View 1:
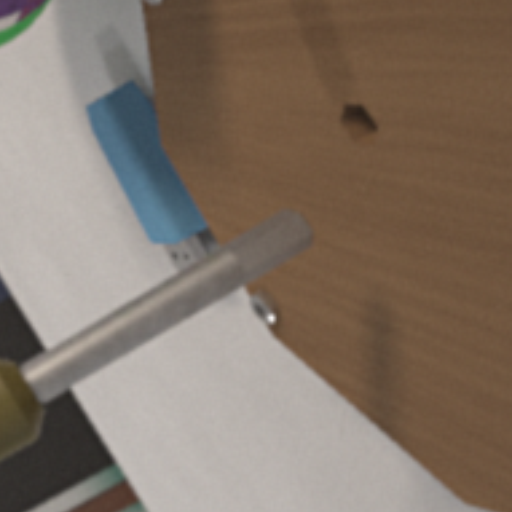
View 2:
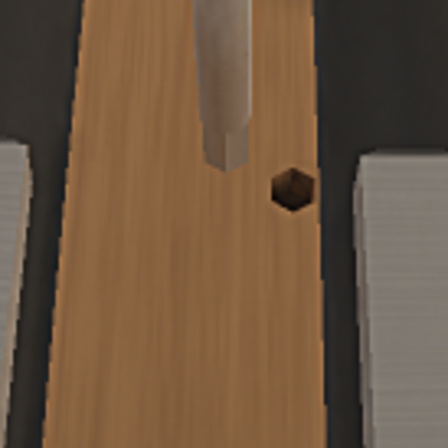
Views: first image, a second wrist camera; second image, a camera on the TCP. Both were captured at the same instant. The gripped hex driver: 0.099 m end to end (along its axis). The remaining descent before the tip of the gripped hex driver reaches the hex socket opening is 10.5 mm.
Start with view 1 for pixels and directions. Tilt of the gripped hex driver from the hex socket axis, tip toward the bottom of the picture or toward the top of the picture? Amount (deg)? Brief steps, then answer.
Tip at (301, 225)
30 mm back along its center line: (100, 344)
If it were straight, that would be at (101, 339)
The difference has a component of 4.0 px toward the bottom of the picture
At about 7.2 px/mm, that's 4.0 / 7.2 = 0.6 mm
Its back end leans asin(0.6 / 30) = 1° that way, so its tip points toward the top of the picture
Final answer: up, 1 degree
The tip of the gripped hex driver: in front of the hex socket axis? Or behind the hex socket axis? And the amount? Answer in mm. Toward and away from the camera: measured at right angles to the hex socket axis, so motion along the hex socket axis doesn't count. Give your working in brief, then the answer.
View 1: tip at (301, 225), hex socket at (358, 124)
View 2: tip at (226, 152), hex socket at (293, 189)
Let g be the gap along the axis, d the offset away from view 1's camera, and s the offset downward in view 1
s ≈ 7.7 mm
In view 1 it looks 11.1 mm out along the axis: 0.86 g + 0.51 d - 0.02 s = 11.1
In view 2 it looks -8.8 mm across the axis (right is positive): -0.62 d - 0.79 s = -8.8
Solving: g = 10.5 mm, d = 4.4 mm
Final answer: behind, 4.4 mm
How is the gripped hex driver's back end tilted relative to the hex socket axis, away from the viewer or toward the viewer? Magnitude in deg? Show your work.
If it were straight, the gripped hex driver would be seen about 64° from end-on
It's seen about 68° from end-on
Its back end leans 68 - 64 = 4° away from the viewer, so its tip points toward the viewer
Final answer: away, 4 degrees
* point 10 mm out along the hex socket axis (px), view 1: (287, 166)
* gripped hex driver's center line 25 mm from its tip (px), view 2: (223, 41)
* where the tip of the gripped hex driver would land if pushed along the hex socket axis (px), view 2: (223, 187)
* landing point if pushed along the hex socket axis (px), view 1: (373, 184)
